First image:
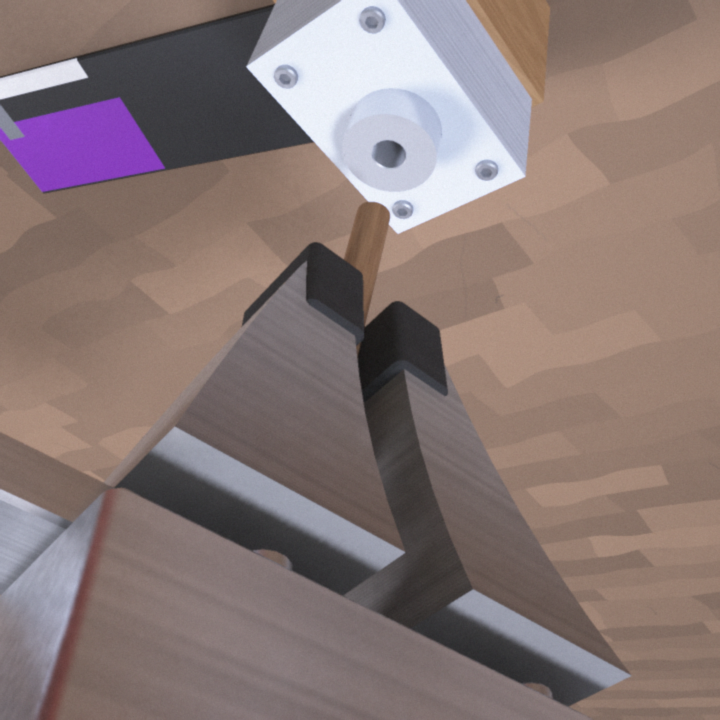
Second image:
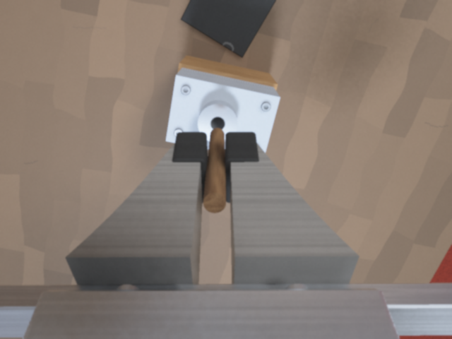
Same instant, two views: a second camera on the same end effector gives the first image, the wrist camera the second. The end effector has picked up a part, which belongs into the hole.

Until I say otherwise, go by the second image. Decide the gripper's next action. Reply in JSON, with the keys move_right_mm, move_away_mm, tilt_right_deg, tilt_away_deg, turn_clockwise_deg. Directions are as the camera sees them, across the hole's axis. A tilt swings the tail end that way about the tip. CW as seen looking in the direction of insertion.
{"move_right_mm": -0.1, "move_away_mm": 0.0, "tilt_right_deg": 0, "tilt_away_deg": 0, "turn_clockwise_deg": 0}
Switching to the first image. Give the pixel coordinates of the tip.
(373, 214)
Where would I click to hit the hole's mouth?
(389, 154)
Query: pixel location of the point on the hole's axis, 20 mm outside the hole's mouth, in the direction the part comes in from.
(371, 227)
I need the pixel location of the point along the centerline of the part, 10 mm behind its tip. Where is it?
(363, 254)
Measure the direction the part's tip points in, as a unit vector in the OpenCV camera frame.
[0.18, -0.78, 0.60]
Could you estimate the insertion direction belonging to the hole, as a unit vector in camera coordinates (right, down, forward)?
[0.18, -0.78, 0.60]
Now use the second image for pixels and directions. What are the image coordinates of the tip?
(217, 135)
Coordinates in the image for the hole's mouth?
(217, 123)
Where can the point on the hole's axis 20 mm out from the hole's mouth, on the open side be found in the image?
(216, 137)
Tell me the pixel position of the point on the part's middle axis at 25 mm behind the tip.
(216, 156)
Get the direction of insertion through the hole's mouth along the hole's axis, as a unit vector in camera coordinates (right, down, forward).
[0.00, -0.39, 0.92]
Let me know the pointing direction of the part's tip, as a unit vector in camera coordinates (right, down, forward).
[-0.01, -0.39, 0.92]
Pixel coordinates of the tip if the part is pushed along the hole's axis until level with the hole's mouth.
(218, 123)
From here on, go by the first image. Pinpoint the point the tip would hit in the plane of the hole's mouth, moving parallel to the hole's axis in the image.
(388, 154)
